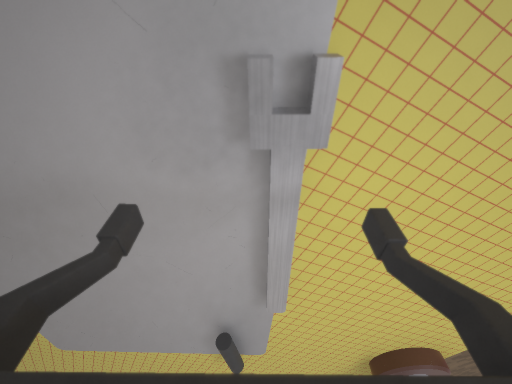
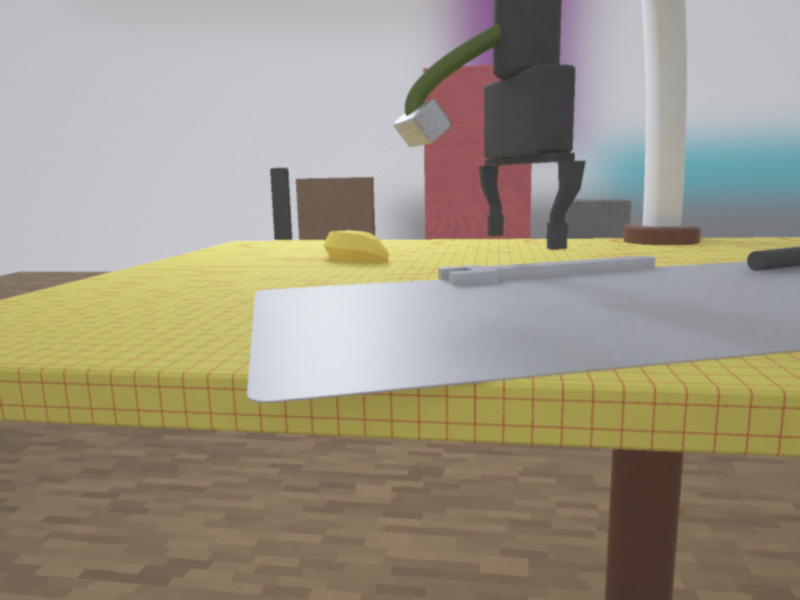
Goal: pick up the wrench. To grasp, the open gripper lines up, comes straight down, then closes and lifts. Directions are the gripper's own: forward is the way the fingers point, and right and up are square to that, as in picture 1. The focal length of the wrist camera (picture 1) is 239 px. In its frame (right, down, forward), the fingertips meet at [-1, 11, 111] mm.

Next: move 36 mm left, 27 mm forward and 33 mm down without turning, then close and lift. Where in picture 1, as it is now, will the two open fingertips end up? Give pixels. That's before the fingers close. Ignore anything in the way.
[114, 223] and [277, 225]

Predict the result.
A finger hits the wrench on the way in.
